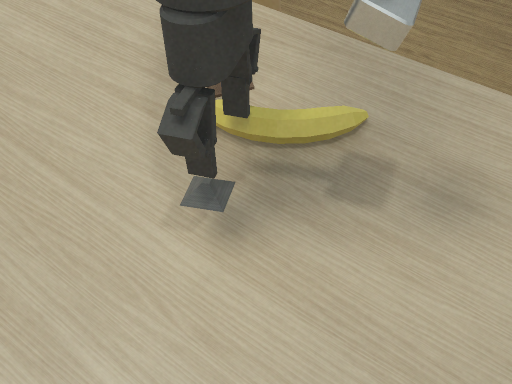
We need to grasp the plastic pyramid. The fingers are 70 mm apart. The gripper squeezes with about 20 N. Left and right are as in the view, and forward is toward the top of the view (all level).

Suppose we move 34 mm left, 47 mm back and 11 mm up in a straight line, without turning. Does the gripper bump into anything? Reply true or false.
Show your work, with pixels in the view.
Path of the gripper's tip: (220, 142) to (169, 172)
Height above the table: 27 mm to 38 mm
Nothing is in the way.
Answer: false
